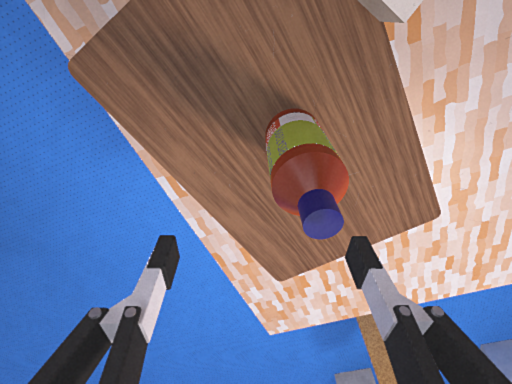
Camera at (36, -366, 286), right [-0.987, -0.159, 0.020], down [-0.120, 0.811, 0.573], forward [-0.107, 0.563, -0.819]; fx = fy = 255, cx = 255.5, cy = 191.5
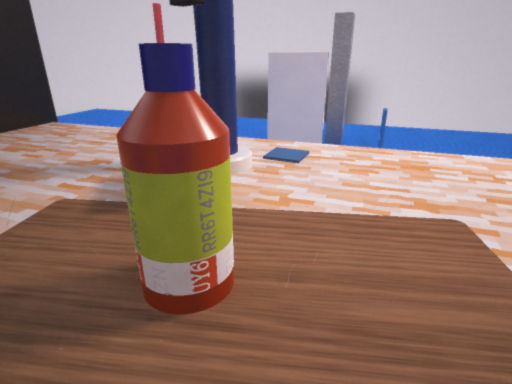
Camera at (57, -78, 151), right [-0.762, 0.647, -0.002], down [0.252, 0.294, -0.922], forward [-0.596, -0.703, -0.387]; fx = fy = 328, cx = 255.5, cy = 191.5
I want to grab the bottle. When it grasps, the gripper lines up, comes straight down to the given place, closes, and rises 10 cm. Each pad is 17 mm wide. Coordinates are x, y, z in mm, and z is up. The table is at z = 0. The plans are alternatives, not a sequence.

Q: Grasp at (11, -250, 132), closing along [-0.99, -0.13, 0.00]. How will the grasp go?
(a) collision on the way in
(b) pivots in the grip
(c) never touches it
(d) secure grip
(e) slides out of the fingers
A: a

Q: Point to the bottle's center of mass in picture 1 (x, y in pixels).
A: (301, 161)

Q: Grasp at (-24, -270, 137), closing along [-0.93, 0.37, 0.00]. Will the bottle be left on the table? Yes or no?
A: No

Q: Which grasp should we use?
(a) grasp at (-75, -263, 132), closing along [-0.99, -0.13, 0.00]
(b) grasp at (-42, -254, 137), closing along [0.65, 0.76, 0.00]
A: (b)

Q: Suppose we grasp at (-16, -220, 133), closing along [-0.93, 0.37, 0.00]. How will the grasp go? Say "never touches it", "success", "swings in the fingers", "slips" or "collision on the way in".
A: never touches it

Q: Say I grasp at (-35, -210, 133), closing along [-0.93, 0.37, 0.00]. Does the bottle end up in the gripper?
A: No.

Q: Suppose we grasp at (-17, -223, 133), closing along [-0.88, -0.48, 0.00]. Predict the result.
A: A finger catches its edge, and pushes it aside.

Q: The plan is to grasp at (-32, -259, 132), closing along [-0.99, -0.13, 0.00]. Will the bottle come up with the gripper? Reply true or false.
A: true

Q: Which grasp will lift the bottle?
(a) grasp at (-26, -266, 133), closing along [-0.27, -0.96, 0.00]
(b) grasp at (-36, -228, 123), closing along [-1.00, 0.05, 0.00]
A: (a)
